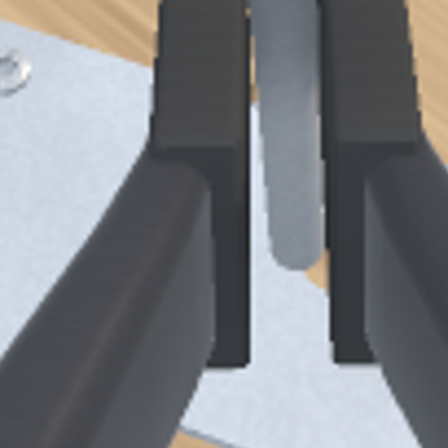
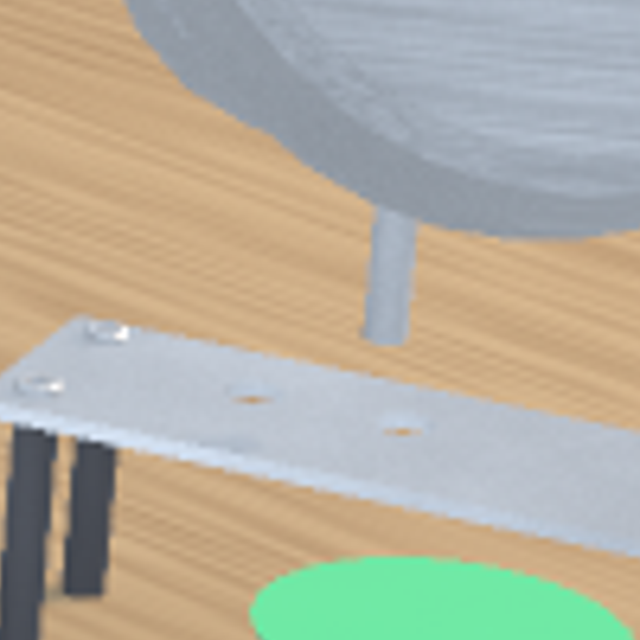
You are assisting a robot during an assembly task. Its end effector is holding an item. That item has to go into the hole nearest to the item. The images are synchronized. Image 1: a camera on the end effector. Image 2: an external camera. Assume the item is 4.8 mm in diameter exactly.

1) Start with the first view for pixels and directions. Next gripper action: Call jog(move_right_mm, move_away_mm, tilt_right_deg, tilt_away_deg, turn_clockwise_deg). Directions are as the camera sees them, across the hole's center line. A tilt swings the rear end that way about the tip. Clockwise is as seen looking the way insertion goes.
jog(3.4, 3.7, 1, 0, 0)
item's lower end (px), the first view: (297, 244)
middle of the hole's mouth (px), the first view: (335, 255)
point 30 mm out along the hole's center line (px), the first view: (336, 96)
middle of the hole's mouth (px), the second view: (405, 423)
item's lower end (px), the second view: (384, 337)
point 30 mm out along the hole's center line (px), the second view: (434, 158)
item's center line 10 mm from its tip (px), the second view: (393, 248)
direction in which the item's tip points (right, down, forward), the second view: [-0.07, 0.93, 0.35]
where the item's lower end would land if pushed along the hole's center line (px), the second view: (374, 433)
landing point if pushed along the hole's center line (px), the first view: (298, 295)
